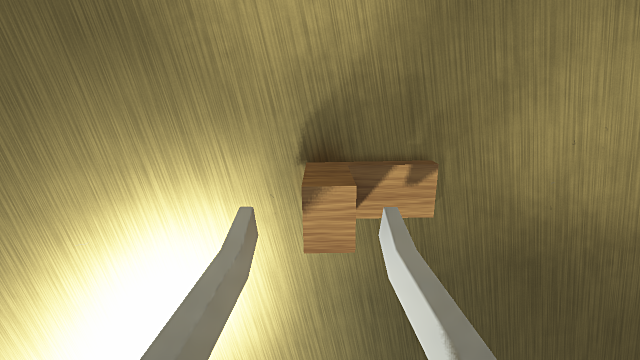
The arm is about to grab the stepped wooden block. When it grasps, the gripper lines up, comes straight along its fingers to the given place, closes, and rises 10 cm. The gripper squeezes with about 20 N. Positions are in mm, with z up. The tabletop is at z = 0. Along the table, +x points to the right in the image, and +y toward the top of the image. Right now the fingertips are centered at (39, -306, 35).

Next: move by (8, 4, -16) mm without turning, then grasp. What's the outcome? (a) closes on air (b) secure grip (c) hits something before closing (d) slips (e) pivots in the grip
b

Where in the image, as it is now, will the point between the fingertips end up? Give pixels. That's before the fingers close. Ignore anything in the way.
(332, 202)

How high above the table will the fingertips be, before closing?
19 mm
